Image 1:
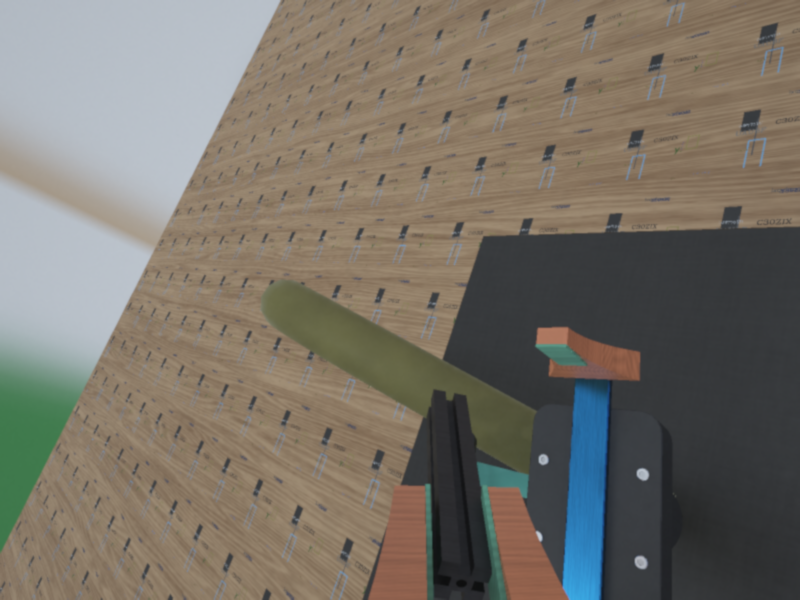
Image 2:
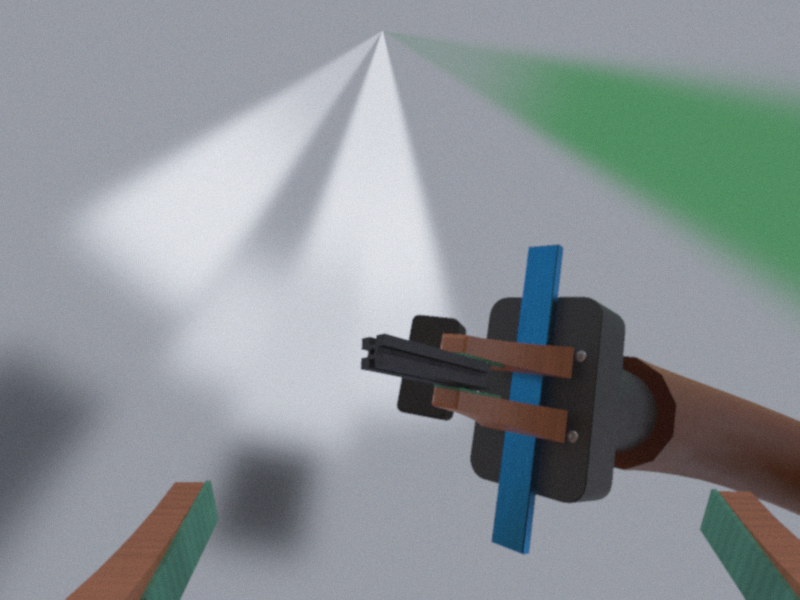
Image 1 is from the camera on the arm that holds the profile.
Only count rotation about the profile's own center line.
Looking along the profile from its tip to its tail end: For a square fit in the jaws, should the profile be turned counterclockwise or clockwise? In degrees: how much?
12.0° clockwise
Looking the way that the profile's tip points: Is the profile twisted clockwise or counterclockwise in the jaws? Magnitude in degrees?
12.0° clockwise
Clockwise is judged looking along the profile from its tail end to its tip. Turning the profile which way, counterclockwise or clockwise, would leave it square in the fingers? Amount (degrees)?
12.0° counterclockwise
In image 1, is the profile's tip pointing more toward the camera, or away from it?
Away
